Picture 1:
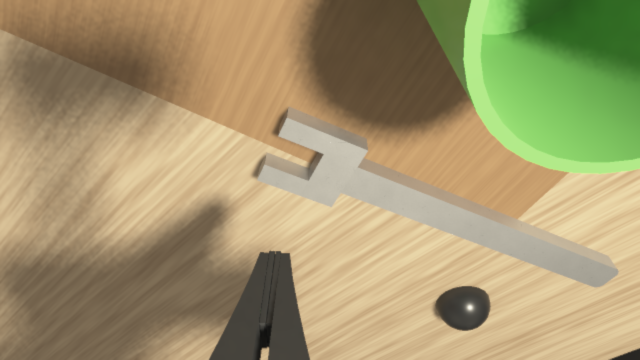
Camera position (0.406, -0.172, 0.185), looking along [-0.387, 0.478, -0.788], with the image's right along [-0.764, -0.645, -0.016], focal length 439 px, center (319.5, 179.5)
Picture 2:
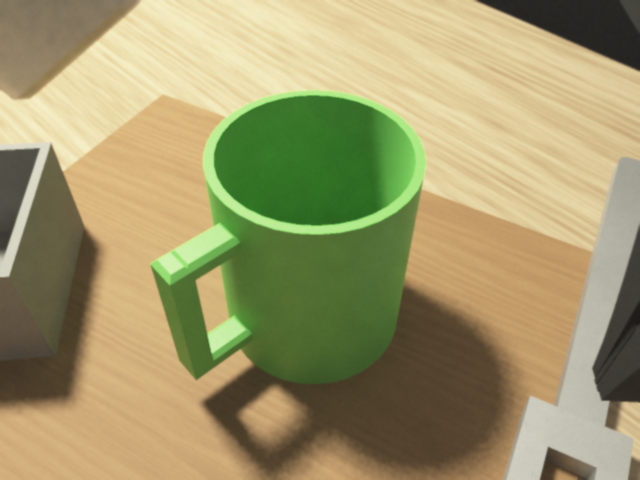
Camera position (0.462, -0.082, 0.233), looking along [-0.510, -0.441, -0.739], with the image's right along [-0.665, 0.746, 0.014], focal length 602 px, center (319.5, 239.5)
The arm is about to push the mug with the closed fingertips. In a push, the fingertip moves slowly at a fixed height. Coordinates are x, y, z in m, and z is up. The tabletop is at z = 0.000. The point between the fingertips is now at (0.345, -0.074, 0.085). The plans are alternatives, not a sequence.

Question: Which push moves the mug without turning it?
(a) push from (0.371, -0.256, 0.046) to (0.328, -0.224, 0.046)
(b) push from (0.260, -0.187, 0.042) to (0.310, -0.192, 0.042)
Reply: (b)

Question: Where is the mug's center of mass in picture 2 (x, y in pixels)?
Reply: (302, 259)

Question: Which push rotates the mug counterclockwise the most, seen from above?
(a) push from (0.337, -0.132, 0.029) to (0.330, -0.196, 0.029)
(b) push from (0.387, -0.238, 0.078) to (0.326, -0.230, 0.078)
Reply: (a)

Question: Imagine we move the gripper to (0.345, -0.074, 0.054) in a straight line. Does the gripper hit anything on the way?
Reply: No.
